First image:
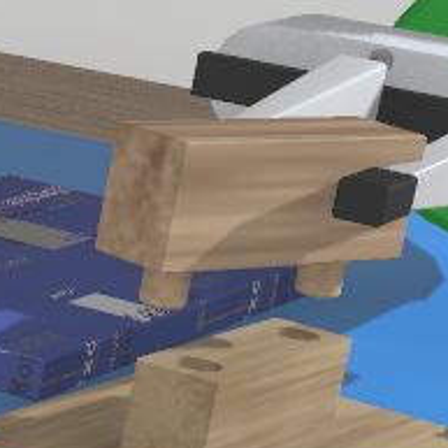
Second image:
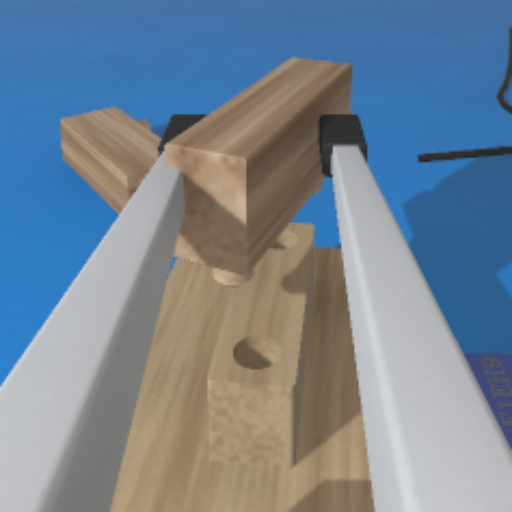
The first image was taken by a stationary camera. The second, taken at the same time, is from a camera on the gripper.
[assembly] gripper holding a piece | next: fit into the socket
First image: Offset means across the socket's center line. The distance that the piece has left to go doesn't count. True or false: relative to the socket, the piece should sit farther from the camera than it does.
True
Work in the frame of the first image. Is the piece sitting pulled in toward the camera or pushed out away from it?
Pulled in toward the camera, 6.7 mm.
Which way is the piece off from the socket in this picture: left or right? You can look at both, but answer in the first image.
left
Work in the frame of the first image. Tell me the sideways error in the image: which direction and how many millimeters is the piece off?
Left, 3.0 mm
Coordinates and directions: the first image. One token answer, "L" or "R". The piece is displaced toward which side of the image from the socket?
L
